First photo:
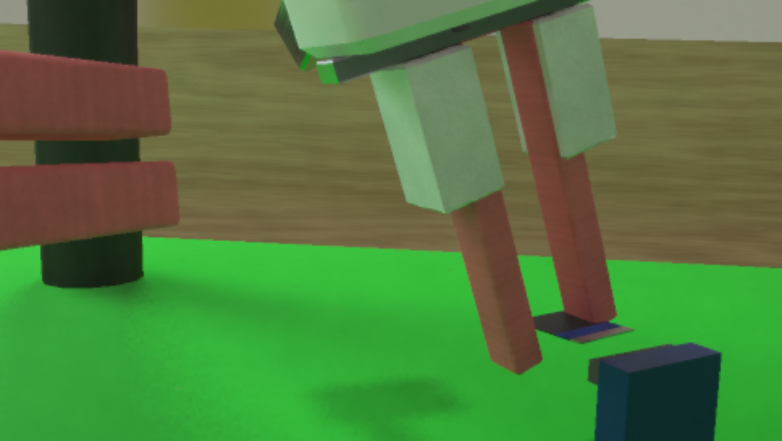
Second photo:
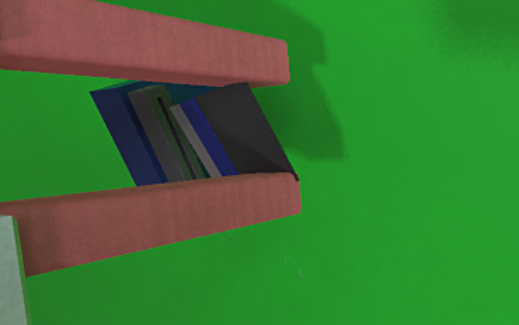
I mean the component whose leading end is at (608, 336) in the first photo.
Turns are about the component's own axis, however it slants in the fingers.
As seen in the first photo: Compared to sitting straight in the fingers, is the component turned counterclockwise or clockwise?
Clockwise

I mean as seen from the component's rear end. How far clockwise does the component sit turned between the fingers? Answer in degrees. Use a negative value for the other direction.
-21
